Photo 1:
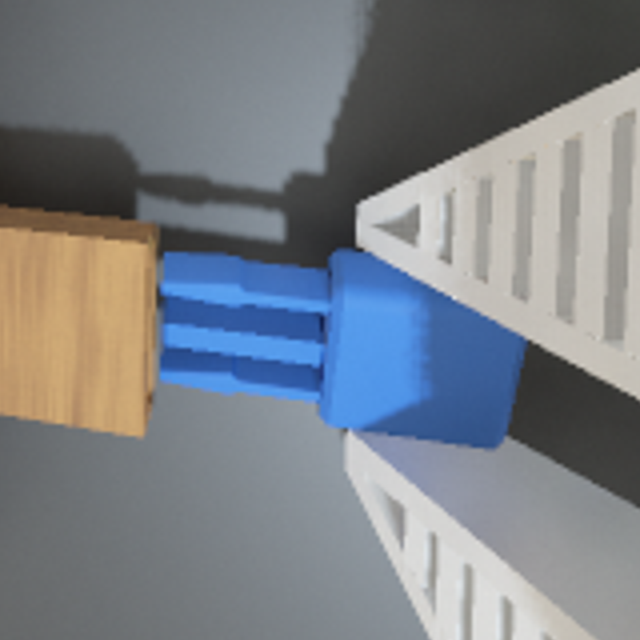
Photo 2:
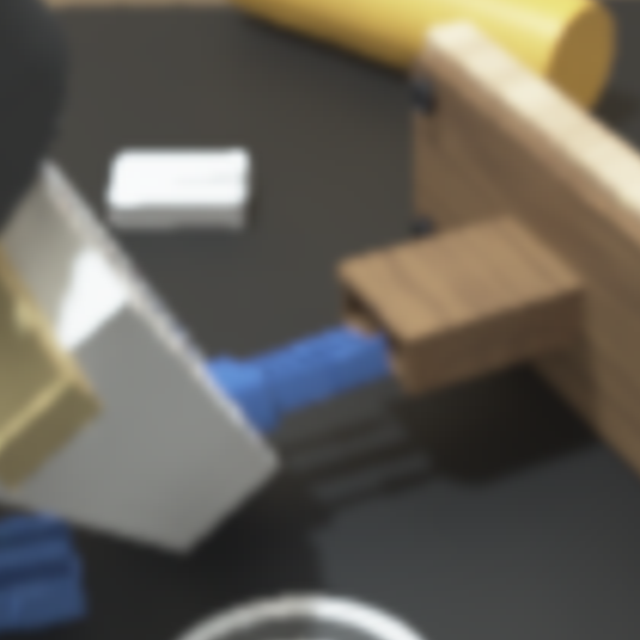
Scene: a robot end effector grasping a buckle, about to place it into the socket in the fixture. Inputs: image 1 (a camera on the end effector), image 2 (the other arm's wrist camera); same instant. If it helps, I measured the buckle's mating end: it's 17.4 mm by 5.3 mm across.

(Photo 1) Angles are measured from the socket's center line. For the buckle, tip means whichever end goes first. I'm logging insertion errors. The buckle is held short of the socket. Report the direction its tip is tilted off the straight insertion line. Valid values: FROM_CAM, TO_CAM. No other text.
TO_CAM
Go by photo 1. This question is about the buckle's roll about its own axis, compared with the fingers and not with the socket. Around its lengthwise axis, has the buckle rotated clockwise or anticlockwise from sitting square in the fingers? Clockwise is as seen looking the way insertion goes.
Anticlockwise
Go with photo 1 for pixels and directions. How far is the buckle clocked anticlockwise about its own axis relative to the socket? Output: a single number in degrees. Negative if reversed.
+27
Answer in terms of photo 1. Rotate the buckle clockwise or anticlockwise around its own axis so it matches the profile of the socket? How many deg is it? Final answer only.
27° clockwise
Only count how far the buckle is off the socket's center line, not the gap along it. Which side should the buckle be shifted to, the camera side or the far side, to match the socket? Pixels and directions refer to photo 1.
The camera side, 2.9 mm.
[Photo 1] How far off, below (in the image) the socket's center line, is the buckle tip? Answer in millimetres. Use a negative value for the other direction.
-1.3
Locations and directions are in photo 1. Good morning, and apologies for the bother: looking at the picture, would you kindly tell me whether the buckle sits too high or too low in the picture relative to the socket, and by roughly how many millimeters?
Too high, by 1.3 mm
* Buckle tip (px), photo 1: (162, 316)
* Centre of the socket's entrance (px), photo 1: (151, 327)
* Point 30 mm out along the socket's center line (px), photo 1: (437, 365)
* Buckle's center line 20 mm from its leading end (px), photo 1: (343, 340)
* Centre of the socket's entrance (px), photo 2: (372, 329)
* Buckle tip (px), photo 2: (368, 350)
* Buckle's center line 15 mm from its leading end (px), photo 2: (273, 384)
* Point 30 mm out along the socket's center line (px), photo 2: (178, 387)
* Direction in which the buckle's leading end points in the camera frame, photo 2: [0.88, -0.35, 0.32]
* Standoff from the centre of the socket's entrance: 0.9 mm
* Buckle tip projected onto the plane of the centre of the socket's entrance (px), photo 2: (373, 348)
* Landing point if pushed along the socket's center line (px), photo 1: (154, 315)
